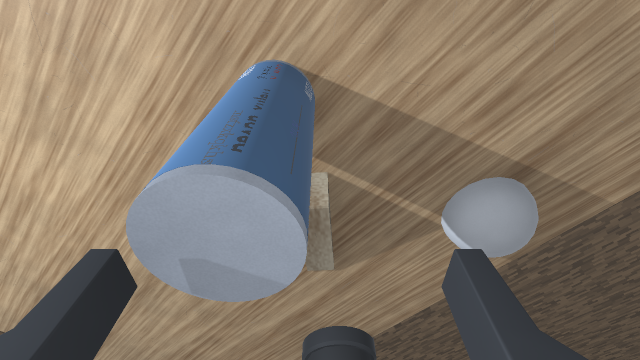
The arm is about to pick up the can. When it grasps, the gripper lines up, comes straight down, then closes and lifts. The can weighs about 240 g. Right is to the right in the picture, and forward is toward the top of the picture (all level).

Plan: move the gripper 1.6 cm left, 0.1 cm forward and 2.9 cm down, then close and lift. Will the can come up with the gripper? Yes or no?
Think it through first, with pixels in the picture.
Open fingertips: (128, 204) and (378, 203)
Their height above the table: 11.0 cm
Way in: clear.
The fingers overlap it by 2.4 cm from their tips.
Width at the pads: 5.3 cm
Once gripped, the pads press on it head-on.
Weight: about 240 g
Center of mass: (258, 146), 0.2 cm horizontally from the middle of where it's gripped
The pads can hold that.
Answer: Yes
